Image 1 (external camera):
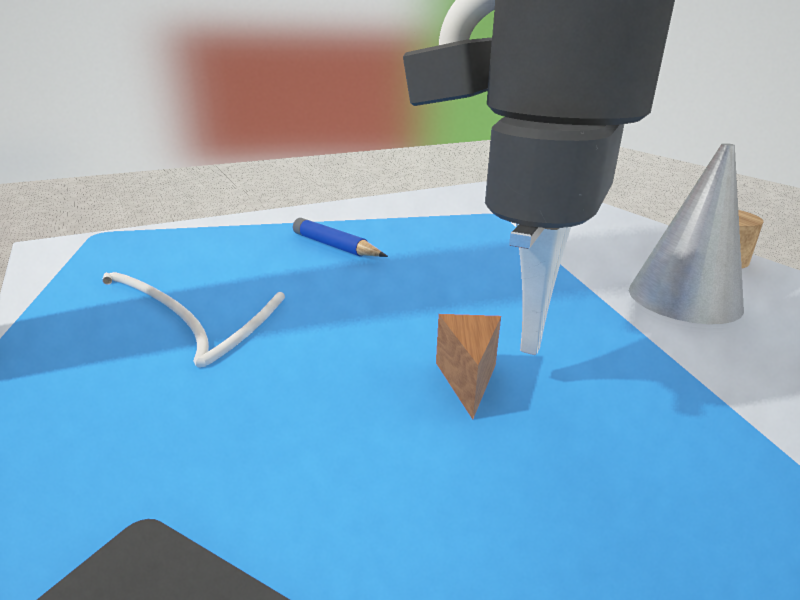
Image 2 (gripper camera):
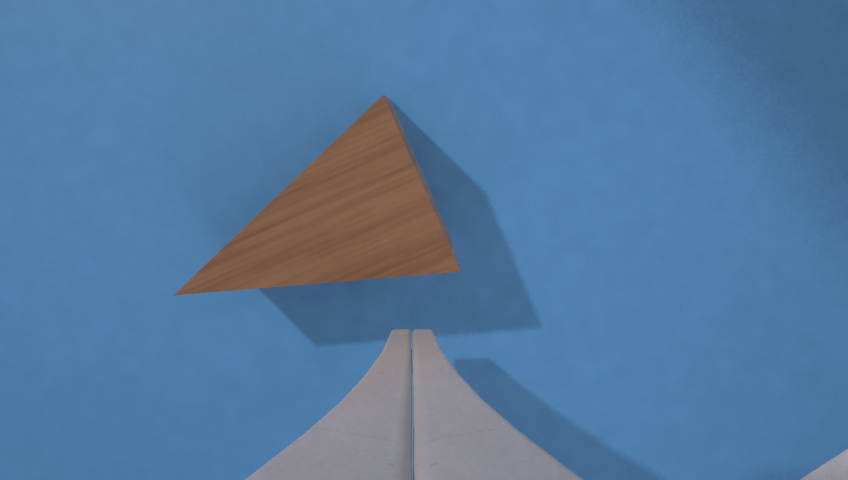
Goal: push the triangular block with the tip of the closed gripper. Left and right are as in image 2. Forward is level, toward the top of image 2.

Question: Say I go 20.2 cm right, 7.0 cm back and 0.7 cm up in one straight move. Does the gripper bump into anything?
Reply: Yes
